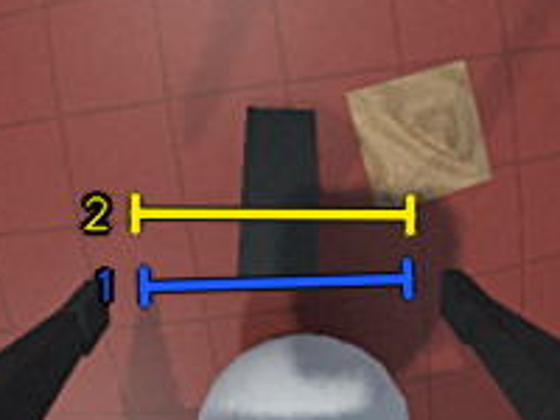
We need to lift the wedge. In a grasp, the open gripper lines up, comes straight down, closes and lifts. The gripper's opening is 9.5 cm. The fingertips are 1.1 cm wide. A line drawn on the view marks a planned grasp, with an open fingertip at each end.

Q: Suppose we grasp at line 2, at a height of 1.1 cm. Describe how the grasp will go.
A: It's held firmly, and lifts cleanly.
